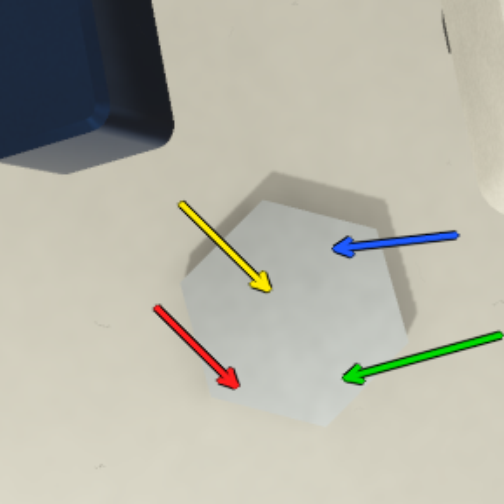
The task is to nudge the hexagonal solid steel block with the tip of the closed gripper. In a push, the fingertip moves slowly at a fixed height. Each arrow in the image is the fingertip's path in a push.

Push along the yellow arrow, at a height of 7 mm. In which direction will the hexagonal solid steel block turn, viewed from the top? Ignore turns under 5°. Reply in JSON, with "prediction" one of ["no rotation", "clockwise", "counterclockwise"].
{"prediction": "no rotation"}
